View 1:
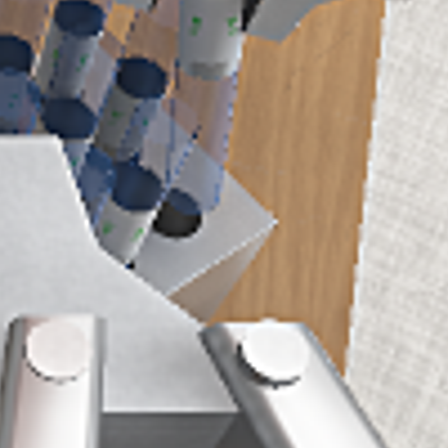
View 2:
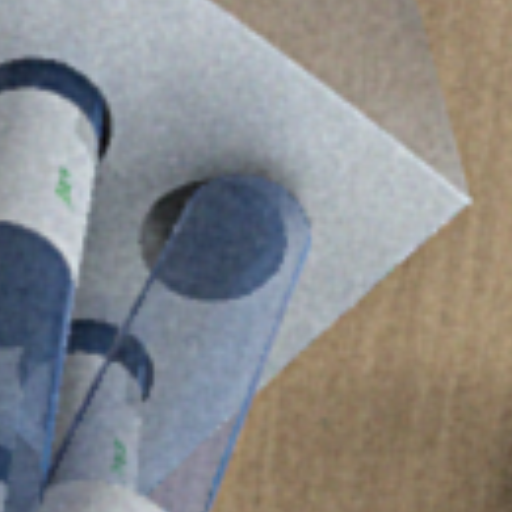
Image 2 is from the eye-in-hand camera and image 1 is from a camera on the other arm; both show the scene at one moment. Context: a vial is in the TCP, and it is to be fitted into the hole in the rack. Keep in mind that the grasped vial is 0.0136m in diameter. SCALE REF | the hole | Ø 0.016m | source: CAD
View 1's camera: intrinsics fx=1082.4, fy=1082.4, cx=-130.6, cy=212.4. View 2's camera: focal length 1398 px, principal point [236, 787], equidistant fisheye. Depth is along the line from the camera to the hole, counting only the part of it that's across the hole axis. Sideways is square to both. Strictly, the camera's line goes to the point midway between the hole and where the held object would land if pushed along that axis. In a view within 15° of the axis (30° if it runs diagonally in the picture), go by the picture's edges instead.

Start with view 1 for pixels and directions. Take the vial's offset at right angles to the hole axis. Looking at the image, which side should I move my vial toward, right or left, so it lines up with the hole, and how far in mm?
Left, 3 mm
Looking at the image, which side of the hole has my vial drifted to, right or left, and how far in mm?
Right, 3 mm
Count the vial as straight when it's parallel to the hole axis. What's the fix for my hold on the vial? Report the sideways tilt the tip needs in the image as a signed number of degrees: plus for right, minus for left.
-13.1°
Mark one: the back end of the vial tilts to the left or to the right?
left
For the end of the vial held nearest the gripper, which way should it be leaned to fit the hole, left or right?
right
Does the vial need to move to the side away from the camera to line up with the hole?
No
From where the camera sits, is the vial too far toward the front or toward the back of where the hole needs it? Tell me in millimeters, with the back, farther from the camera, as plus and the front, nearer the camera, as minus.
+5 mm
